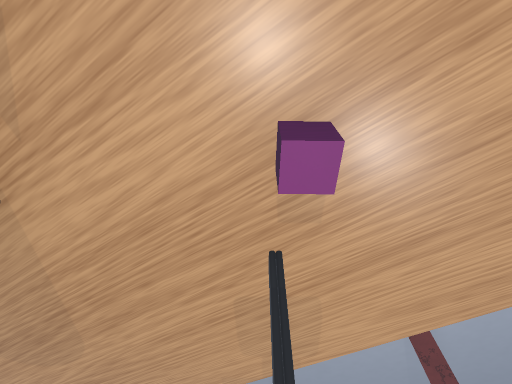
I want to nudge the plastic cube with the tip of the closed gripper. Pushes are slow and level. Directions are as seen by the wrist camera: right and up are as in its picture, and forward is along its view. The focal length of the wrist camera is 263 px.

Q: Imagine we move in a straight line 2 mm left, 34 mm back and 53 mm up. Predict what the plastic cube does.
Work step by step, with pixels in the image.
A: The push goes from (275, 257) to (275, 157).
In the image, it goes mostly up.
The center of mass is at (305, 156).
The push's line passes left of the center of mass.
Pushing up, left of the center of mass, turns it clockwise.
Answer: It slides, and turns clockwise by about 45° (seen from above).
